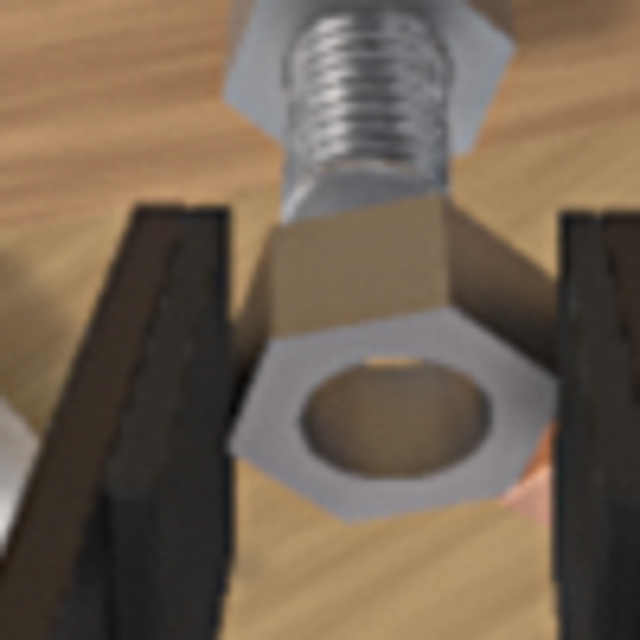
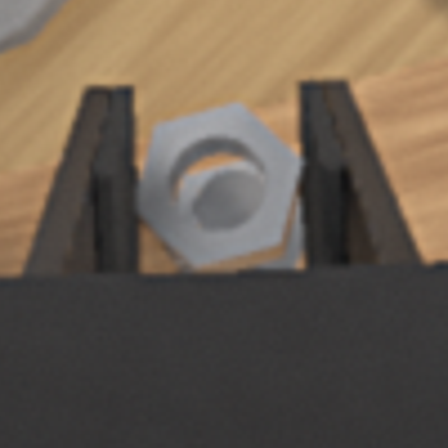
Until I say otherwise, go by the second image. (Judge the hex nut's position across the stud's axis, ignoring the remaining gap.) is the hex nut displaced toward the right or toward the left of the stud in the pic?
toward the left
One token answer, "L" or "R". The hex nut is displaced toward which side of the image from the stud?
L
